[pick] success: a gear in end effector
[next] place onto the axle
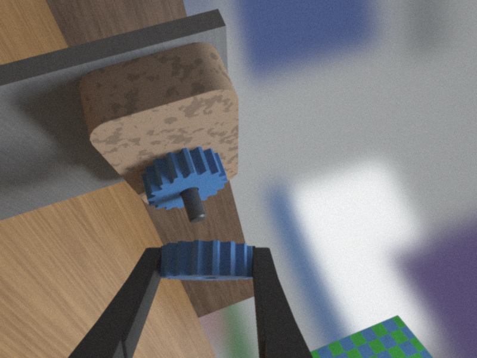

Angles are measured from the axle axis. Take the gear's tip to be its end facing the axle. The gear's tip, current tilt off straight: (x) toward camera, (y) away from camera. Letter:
x

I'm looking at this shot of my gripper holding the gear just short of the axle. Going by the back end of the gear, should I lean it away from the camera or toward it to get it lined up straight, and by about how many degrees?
Toward the camera, 2°

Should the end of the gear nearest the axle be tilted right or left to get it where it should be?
left

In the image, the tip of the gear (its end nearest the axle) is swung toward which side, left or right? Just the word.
right
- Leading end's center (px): (208, 247)
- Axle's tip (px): (198, 219)
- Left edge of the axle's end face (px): (191, 222)
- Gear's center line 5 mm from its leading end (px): (207, 262)
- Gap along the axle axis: 10.9 mm
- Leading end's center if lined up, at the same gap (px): (207, 248)
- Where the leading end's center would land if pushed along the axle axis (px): (198, 218)
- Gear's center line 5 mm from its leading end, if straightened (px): (212, 261)
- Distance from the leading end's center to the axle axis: 1.5 mm
